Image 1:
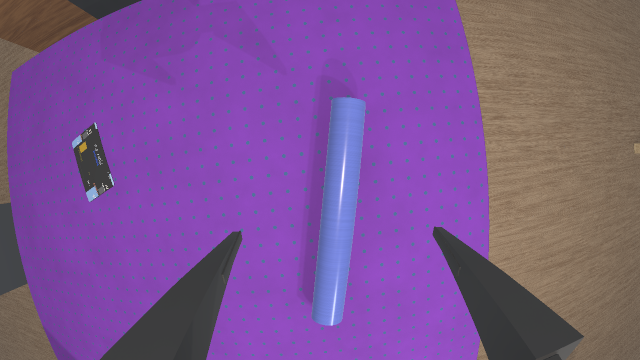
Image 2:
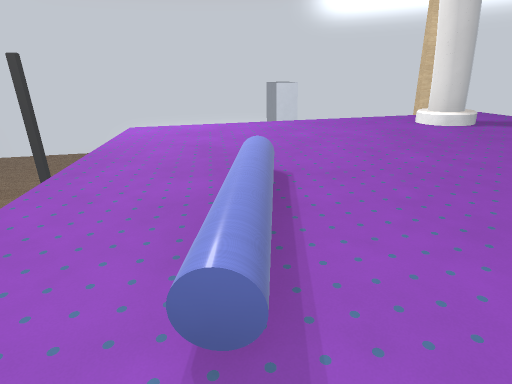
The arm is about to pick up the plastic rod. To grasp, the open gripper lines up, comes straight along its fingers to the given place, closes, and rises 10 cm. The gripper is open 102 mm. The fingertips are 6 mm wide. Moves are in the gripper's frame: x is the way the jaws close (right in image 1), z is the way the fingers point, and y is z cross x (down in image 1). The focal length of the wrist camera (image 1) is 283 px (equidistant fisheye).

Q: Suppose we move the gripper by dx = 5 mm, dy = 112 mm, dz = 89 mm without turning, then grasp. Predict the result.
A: It's held firmly, and lifts cleanly.
